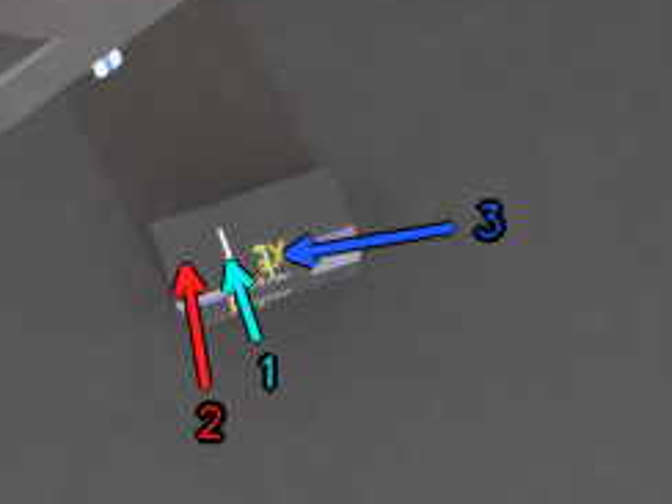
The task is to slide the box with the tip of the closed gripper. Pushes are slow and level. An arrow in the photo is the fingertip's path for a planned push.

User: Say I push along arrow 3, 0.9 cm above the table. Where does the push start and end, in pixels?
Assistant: From [450, 228] to [288, 254]

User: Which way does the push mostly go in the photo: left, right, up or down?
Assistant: left

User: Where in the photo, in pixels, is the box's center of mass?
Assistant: [257, 250]

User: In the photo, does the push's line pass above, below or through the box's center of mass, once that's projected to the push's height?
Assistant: Through it

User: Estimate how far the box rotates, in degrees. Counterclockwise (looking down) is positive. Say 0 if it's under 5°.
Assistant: 0
